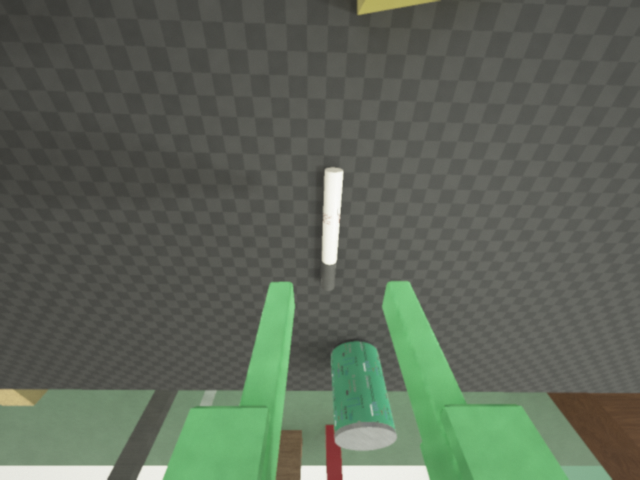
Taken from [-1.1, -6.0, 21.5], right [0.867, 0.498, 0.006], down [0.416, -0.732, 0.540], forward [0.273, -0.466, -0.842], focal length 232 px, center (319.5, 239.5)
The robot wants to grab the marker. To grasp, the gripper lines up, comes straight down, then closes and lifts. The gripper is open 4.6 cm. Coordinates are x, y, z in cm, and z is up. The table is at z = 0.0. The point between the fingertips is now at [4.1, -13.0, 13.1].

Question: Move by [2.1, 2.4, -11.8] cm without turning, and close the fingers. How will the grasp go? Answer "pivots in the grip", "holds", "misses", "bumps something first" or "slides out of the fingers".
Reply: bumps something first

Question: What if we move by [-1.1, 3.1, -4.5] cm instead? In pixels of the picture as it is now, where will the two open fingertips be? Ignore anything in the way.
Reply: [307, 200] and [384, 199]

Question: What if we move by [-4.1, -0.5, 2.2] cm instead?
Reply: [187, 308] and [306, 307]
